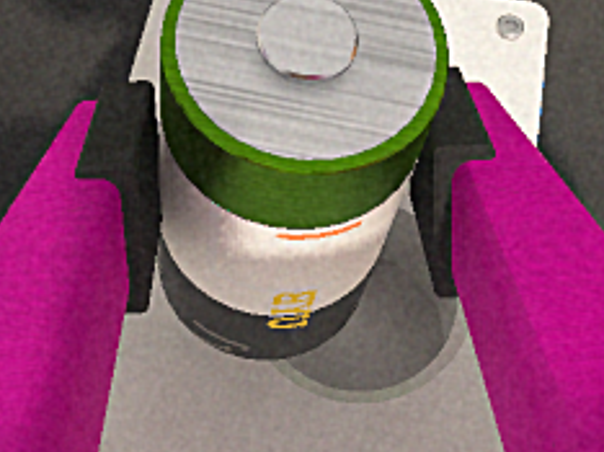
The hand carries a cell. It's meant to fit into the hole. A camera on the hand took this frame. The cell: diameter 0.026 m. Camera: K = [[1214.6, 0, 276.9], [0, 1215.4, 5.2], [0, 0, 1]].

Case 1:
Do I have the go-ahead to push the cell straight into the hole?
No. Swing the cell's tail end 7° left, pivoting on its tip. Move the cell 12 mm right and 1 mm to the far side. Then push it straight in.

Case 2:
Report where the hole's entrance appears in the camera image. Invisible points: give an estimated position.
[357, 284]

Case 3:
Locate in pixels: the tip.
[263, 256]

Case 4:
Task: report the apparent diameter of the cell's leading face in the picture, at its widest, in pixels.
210

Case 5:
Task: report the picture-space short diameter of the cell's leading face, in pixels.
197

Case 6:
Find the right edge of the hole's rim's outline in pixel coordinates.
[459, 284]

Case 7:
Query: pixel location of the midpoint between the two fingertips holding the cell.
[283, 139]

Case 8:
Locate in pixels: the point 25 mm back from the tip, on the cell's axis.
[281, 166]

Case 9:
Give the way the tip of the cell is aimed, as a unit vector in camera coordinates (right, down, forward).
[-0.09, 0.56, 0.83]

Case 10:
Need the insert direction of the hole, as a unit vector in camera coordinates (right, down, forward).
[0.03, 0.54, 0.84]

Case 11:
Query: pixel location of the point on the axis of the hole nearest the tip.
[360, 250]

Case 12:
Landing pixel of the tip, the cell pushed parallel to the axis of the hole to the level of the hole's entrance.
[266, 290]
